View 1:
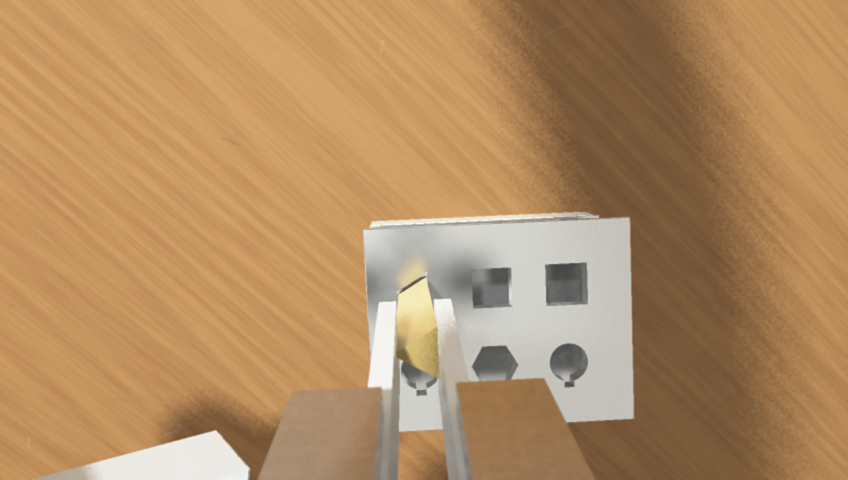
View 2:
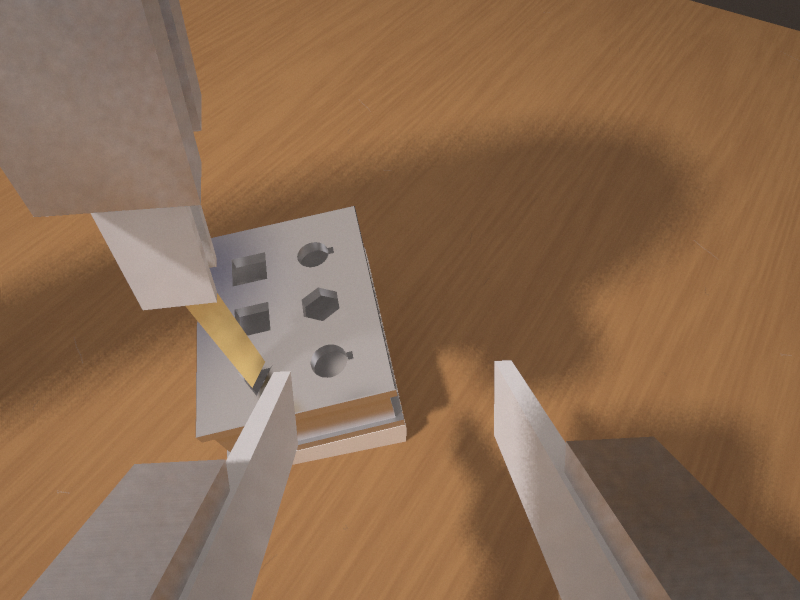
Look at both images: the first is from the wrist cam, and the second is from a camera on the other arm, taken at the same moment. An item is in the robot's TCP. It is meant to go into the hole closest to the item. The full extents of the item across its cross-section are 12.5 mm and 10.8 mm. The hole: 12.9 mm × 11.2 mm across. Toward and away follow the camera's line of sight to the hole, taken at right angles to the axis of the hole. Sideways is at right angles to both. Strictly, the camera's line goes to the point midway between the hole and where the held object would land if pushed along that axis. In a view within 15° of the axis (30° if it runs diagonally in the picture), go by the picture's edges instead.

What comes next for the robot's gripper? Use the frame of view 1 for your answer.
It's lined up and straight, so slide it straight in.
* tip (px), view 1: [417, 293]
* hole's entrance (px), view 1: [416, 291]
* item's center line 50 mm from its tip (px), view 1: [419, 321]
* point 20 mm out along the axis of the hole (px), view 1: [417, 300]
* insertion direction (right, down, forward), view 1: [-0.03, -0.06, 1.00]
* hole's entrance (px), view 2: [255, 378]
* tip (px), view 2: [251, 372]
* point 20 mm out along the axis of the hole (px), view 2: [239, 356]
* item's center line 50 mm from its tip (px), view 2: [202, 308]
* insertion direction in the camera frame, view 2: [0.10, 0.54, 0.84]
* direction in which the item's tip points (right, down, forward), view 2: [0.10, 0.54, 0.83]
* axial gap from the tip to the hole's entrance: 5.3 mm
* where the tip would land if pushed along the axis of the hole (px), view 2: [255, 377]
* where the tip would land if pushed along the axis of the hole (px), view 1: [417, 291]
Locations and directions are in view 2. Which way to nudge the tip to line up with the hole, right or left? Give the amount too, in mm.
0.0 mm
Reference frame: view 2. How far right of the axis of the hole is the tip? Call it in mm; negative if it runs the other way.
0.0
